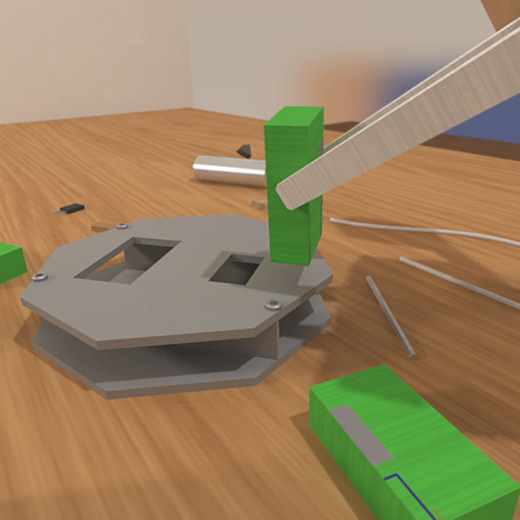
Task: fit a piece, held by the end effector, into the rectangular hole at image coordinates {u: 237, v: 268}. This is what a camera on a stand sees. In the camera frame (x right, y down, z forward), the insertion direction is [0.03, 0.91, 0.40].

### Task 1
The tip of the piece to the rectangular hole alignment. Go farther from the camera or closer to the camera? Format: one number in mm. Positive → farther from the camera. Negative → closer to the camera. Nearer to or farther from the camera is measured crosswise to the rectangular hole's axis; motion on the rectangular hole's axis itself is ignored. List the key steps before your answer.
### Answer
Lower end at (297, 247), rectangular hole at (237, 268)
Gap along the axis ≈ 13.4 mm
Pushed straight in, it lands at (297, 275)
Its miss has a component of 8.6 px closer to the camera
Scale that way ≈ 0.97 px/mm
Offset = 8.6 / 0.97 = 8.9 mm
=> 8.9

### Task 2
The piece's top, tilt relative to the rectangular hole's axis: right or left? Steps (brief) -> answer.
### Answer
Lower end at (297, 247)
50 mm back along its center line: (295, 126)
If it were straight, that would be at (298, 123)
The difference has a component of 3.9 px left
At about 2.71 px/mm, that's 3.9 / 2.71 = 1.4 mm
Its top leans asin(1.4 / 50) = 2° that way, so its lower end points right
=> Left

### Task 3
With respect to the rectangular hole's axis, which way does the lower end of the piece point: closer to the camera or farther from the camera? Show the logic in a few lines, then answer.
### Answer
If it were straight, the piece would be seen about 68° from end-on
It's seen about 61° from end-on
Its top leans 68 - 61 = 7° closer to the camera, so its lower end points farther from the camera
=> Farther

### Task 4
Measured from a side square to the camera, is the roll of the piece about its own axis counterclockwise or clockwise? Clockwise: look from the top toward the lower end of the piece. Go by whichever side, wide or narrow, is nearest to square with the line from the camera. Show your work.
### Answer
Across its lower end, its midline runs from (279, 245) to (315, 248)
Square to the camera, that would run from (279, 247) to (316, 246)
So it's rolled about 13° clockwise
=> Clockwise

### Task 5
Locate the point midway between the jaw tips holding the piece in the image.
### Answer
(293, 186)

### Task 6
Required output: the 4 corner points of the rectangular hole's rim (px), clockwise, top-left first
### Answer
(231, 254), (265, 257), (245, 285), (207, 281)

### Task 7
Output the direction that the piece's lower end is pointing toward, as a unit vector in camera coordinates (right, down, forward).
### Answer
[0.05, 0.86, 0.50]

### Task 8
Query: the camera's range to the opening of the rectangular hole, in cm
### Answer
21.1 cm
